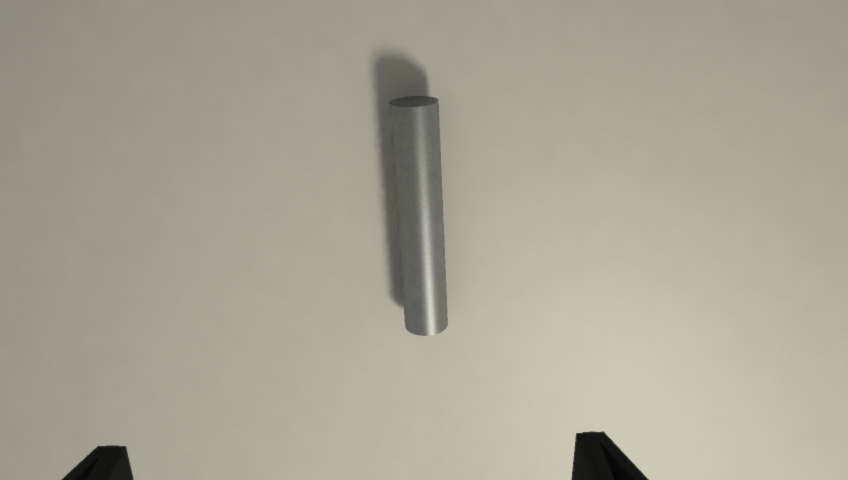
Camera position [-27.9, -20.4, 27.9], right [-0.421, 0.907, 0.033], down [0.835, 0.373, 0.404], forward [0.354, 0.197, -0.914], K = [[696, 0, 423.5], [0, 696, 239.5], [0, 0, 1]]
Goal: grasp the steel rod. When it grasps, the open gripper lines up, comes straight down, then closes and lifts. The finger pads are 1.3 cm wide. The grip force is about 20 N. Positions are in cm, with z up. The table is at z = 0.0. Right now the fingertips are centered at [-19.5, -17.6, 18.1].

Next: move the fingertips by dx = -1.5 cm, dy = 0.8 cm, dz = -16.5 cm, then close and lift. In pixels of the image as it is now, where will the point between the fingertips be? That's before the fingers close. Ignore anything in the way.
[413, 151]

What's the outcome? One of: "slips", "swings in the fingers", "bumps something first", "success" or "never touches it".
slips

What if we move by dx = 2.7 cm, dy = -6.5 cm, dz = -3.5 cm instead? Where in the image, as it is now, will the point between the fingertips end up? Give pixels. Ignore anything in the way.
[43, 353]

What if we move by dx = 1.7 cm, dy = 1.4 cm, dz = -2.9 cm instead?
[391, 451]
